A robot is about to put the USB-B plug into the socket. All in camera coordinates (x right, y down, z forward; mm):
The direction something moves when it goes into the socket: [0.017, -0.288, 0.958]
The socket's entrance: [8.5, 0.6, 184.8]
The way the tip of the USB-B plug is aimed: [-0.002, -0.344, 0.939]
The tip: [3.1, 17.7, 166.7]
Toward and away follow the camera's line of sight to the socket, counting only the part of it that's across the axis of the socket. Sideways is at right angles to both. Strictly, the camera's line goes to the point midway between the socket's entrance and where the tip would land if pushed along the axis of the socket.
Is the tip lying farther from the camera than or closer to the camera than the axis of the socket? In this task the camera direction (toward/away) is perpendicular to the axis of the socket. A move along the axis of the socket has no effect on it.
Farther

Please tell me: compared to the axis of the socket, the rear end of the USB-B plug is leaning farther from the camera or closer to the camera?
Farther

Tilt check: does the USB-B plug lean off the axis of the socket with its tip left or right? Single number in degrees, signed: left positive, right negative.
1

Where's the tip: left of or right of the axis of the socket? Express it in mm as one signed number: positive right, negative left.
-6
